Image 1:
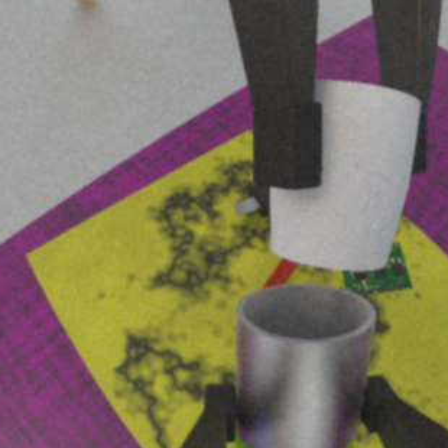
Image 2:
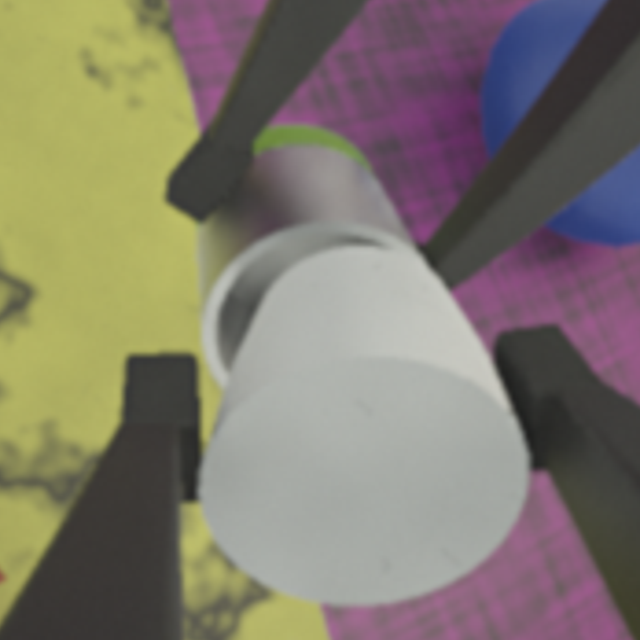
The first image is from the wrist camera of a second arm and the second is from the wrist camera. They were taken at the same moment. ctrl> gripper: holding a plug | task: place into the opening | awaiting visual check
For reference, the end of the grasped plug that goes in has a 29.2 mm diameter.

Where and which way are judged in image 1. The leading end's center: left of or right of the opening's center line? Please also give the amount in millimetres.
4.3 mm right

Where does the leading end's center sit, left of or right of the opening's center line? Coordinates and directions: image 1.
Right

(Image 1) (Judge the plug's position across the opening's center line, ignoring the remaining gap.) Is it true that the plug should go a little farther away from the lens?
Yes

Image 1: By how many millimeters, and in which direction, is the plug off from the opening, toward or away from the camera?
6.0 mm toward the camera

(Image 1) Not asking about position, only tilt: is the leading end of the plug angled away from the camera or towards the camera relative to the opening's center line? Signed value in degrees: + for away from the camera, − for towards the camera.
-6

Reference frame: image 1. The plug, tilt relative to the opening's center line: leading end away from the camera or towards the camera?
Towards

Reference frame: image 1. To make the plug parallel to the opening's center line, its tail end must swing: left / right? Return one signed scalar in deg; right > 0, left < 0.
-6

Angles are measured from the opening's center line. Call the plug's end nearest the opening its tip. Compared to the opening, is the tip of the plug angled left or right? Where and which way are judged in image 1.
Left.
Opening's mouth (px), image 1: (306, 309)
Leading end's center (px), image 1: (328, 255)
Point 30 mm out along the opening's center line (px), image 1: (311, 183)
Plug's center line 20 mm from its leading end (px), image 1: (341, 160)
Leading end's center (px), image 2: (355, 335)
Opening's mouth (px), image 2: (323, 328)
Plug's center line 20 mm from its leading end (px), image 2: (360, 420)
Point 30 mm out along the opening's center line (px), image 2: (358, 447)
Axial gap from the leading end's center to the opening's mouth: 15.6 mm
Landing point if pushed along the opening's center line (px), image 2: (336, 283)
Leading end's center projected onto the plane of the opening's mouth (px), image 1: (323, 321)

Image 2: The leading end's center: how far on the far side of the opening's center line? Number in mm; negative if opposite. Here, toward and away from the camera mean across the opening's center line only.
-6.4

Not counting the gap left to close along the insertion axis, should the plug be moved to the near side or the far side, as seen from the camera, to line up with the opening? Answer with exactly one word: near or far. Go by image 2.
far

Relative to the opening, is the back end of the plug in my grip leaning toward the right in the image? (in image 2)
No

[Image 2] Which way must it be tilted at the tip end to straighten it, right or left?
left
